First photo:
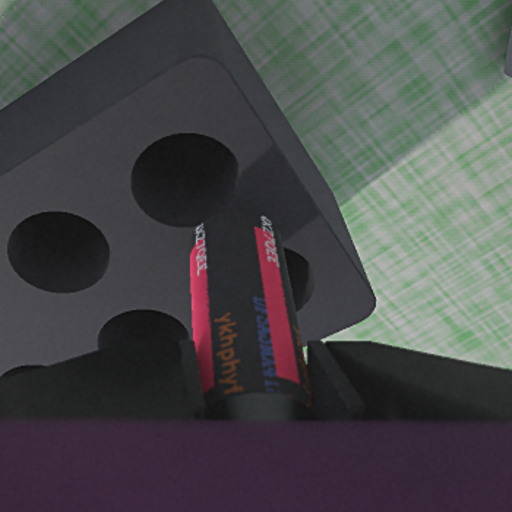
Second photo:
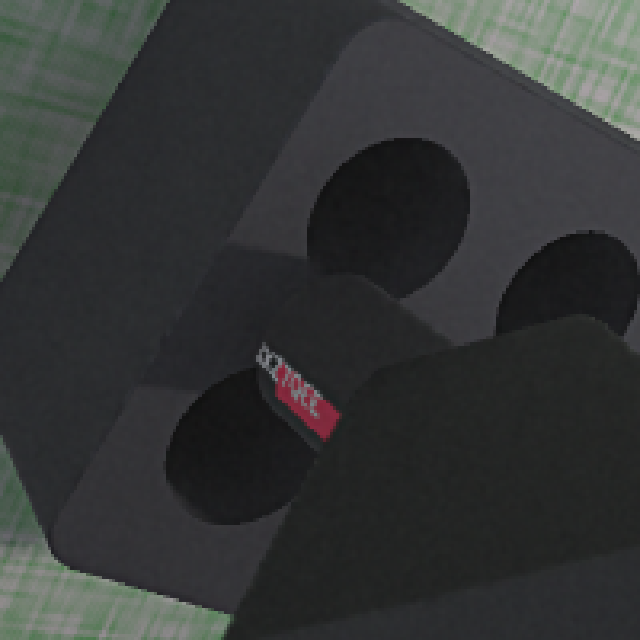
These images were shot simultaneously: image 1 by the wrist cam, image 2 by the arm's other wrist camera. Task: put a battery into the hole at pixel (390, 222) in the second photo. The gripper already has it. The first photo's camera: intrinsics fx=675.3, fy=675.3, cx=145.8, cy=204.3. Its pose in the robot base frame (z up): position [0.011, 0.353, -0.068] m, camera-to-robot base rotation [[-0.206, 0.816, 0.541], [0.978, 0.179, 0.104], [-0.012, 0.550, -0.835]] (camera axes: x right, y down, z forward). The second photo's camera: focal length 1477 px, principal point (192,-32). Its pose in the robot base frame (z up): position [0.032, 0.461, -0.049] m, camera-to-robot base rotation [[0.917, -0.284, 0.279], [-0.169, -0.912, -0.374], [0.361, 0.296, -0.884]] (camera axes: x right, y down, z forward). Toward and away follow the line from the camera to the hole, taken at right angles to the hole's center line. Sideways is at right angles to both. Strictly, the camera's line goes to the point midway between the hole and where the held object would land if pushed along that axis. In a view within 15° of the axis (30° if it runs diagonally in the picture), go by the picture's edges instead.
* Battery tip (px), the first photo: (235,243)
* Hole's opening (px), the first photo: (264,285)
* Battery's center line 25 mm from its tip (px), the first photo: (250,379)
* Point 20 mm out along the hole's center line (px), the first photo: (283,376)
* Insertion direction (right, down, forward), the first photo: [0.01, -0.55, 0.83]
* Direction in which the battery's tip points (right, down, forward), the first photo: [0.02, -0.65, 0.76]
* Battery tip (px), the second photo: (323,345)
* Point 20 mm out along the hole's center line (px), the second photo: (511,335)
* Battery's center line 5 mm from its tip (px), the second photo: (354,372)
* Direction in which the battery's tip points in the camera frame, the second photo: [-0.47, -0.24, 0.85]
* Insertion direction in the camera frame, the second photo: [-0.36, -0.30, 0.88]
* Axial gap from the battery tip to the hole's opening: 2.6 mm
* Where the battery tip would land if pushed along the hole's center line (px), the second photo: (311,331)
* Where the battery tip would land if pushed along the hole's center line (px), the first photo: (233,233)
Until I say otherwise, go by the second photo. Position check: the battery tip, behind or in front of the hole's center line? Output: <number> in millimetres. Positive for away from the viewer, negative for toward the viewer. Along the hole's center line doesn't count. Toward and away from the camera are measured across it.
2.6
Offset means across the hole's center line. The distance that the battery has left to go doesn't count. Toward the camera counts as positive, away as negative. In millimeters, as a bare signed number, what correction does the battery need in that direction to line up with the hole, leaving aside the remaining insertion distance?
2.6
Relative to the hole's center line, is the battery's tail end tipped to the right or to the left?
Right
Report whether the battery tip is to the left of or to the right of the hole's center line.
Left
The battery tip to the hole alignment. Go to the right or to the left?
Right
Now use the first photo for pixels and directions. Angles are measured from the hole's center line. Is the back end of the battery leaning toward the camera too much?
No
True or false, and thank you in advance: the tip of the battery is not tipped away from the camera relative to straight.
True
